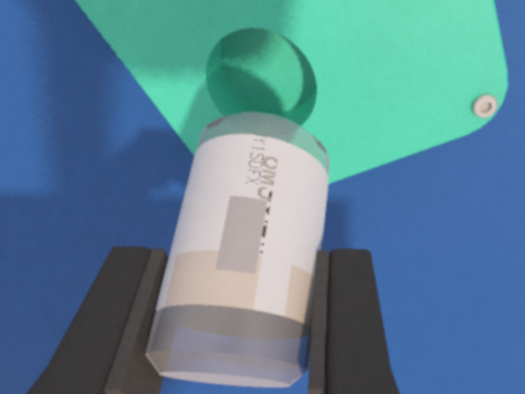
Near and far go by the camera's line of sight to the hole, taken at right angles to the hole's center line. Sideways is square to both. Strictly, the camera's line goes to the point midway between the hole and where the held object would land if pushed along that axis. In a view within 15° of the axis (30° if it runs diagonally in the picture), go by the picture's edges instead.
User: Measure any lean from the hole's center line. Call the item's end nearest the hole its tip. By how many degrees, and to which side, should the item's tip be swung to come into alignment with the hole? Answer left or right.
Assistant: 8 degrees, right
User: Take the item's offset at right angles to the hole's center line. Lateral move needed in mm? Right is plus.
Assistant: -4 mm
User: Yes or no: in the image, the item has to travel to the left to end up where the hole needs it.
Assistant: Yes
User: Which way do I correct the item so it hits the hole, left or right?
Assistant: left
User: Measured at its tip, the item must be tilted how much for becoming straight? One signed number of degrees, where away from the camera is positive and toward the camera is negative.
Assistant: +24°
